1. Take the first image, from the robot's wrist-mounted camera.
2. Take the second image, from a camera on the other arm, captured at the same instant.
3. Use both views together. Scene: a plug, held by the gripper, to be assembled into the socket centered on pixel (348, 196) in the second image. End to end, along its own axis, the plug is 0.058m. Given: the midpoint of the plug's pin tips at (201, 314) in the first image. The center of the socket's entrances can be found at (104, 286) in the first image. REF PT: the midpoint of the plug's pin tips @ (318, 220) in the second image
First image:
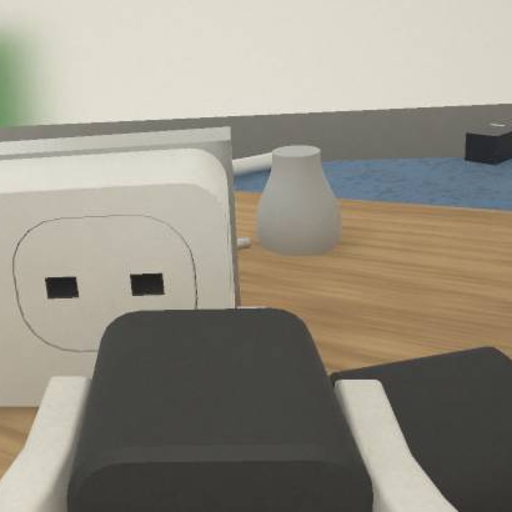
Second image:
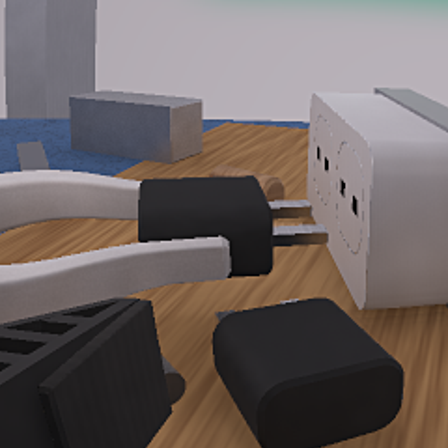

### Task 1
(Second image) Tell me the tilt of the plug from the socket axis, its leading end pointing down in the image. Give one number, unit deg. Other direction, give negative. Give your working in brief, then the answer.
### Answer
Leading end at (318, 220)
50 mm back along its center line: (166, 227)
If it were straight, that would be at (166, 224)
The difference has a component of 2.8 px down in the image
At about 3.19 px/mm, that's 2.8 / 3.19 = 0.9 mm
Its back end leans asin(0.9 / 50) = 1° that way, so its leading end points up in the image
Final answer: -1
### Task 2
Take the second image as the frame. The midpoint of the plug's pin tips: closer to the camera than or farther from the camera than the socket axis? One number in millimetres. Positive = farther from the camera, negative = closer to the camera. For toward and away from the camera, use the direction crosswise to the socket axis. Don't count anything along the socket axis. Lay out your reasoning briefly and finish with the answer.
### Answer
The second image: leading end at (318, 220), socket at (348, 196)
The first image: leading end at (201, 314), socket at (104, 286)
Let g be the gap along the axis, d the offset away from the second image's camera, and s the offset downward in the second image
s ≈ 8.2 mm
In the second image it looks 10.2 mm out along the axis: 0.98 g + 0.21 d = 10.2
In the first image it looks 22.5 mm across the axis (right is positive): -0.7 d + 0.72 s = 22.5
Solving: g = 15.5 mm, d = -23.7 mm
Final answer: -23.7
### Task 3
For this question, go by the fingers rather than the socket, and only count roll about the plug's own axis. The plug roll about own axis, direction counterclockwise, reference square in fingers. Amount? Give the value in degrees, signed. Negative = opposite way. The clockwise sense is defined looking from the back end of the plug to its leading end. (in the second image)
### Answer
0
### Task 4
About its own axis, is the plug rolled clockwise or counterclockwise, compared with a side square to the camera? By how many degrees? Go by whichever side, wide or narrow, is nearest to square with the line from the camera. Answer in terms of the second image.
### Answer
23° clockwise
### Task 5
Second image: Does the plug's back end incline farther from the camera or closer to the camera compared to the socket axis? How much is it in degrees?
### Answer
5° closer
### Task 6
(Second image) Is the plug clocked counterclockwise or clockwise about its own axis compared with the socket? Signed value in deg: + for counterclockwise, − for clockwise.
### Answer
-3
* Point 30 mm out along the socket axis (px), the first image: (76, 351)
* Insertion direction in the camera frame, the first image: [0.10, -0.27, 0.96]
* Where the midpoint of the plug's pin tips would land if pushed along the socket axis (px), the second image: (364, 219)
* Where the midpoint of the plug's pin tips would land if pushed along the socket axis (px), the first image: (204, 283)
